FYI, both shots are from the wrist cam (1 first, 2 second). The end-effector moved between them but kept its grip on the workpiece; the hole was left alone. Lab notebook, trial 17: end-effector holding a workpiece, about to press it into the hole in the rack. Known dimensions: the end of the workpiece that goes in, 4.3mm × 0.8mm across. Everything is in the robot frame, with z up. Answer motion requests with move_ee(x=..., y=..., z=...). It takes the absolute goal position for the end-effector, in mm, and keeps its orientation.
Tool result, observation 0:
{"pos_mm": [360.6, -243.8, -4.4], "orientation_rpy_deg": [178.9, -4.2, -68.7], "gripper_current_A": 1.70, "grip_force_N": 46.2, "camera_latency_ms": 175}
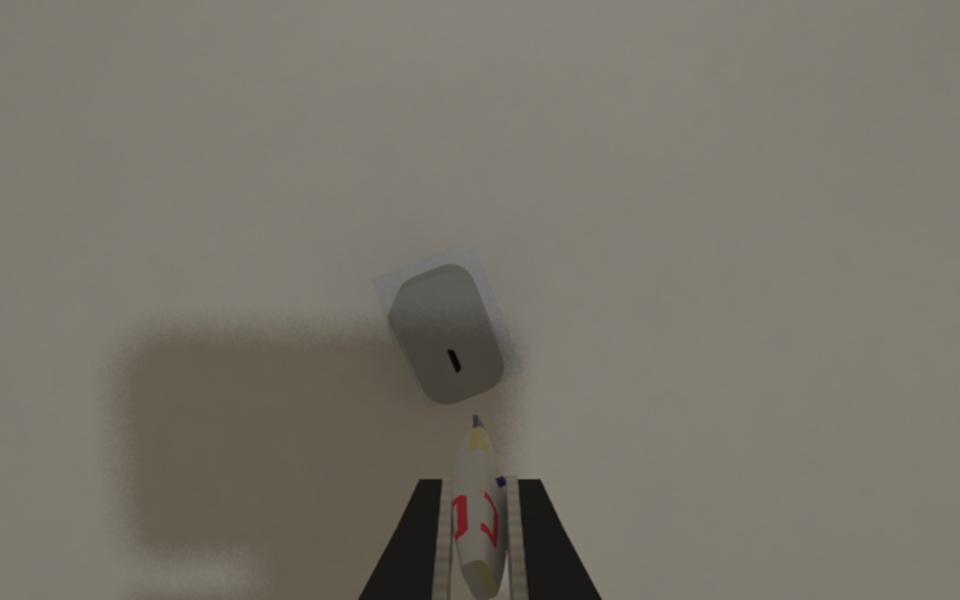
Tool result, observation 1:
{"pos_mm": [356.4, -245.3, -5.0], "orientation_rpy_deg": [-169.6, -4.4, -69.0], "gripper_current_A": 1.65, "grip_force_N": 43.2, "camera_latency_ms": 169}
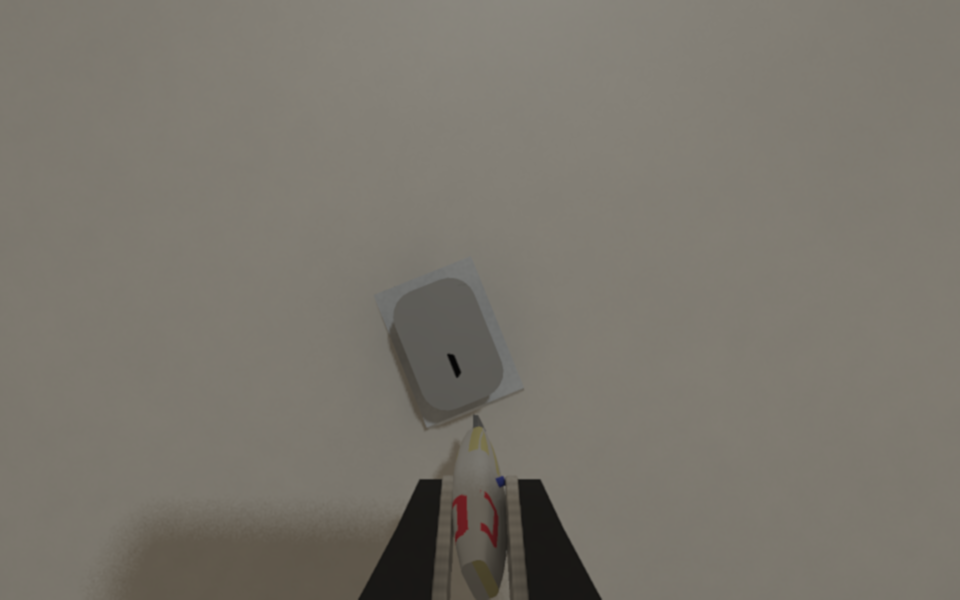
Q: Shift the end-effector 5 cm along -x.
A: move_ee(x=306.4, y=-245.3, z=-5.0)

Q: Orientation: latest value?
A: [-169.6, -4.4, -69.0]
